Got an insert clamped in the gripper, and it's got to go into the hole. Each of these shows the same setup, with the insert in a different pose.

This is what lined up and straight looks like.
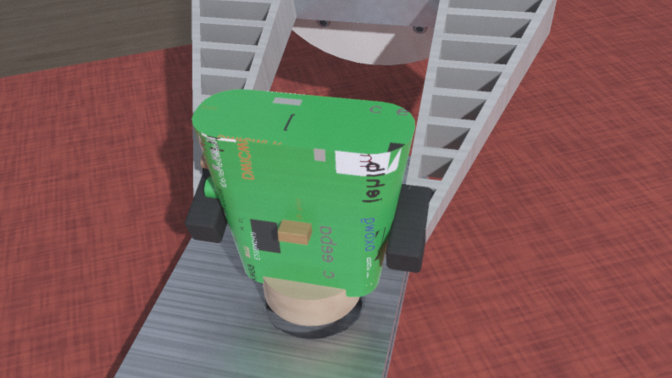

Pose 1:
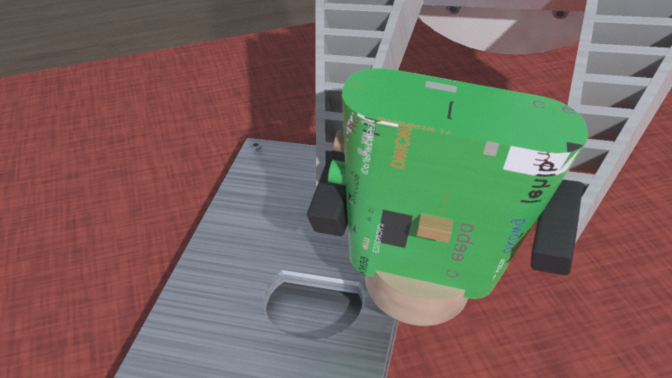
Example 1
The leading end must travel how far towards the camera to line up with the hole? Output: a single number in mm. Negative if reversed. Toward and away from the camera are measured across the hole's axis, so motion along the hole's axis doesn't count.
-5.0
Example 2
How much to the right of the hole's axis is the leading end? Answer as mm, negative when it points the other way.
29.5
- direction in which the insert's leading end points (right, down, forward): [-0.06, 0.73, 0.68]

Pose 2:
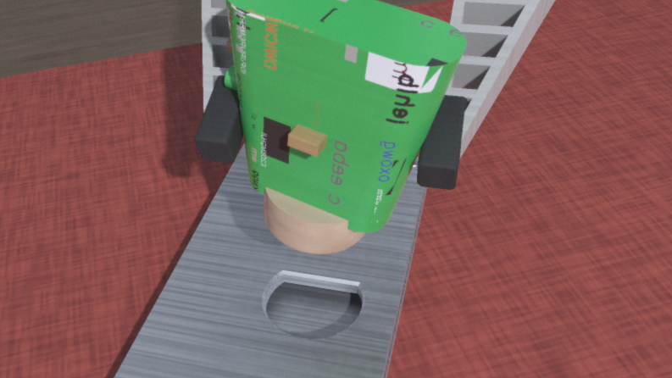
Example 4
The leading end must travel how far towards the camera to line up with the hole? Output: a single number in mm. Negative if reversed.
1.7
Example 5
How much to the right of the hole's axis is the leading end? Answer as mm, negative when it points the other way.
2.2
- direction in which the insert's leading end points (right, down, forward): [-0.08, 0.73, 0.68]

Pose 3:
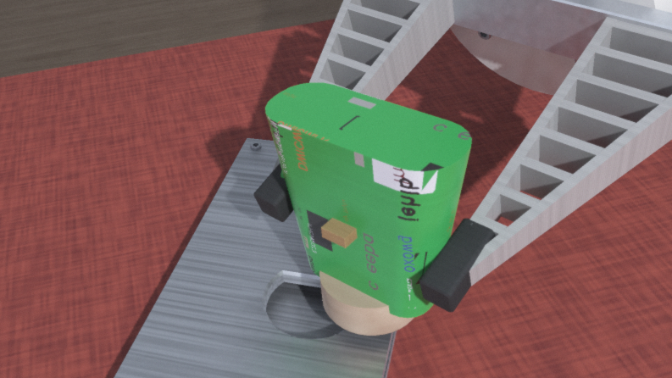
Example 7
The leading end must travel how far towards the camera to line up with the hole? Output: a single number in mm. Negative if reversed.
-4.0
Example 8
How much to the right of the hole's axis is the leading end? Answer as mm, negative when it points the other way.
17.3
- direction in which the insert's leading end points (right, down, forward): [0.11, 0.78, 0.62]

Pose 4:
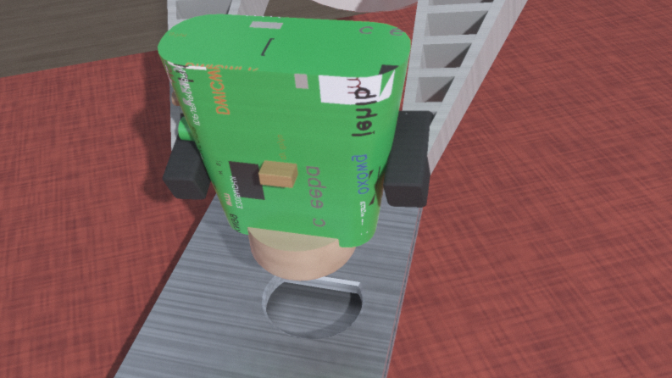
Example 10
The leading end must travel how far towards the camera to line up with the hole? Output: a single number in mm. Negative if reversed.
-4.5
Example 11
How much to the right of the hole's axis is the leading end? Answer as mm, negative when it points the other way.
-1.5
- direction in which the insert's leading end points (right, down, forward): [0.09, 0.72, 0.68]
